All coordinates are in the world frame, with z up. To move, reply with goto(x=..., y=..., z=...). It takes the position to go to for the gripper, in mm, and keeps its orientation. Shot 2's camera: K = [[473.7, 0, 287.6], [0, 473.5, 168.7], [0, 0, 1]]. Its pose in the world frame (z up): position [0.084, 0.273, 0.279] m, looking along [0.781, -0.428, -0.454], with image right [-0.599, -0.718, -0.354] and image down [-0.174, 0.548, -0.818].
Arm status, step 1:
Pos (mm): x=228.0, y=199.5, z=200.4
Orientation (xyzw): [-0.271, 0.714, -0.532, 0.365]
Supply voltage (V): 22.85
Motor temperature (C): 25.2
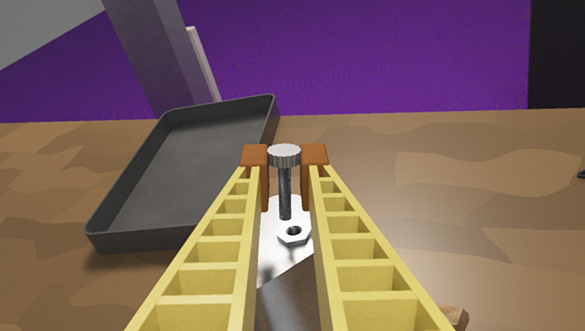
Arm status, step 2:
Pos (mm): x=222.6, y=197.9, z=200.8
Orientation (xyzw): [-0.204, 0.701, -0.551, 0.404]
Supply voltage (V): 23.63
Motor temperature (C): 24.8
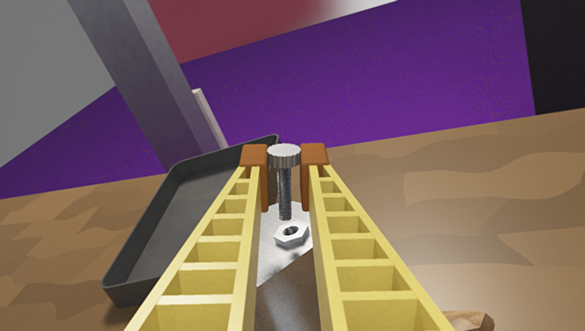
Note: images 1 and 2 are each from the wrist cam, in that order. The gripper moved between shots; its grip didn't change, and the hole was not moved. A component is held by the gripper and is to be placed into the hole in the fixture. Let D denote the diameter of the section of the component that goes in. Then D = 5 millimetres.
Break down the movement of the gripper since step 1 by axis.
x=-5.4, y=-1.6, z=0.4
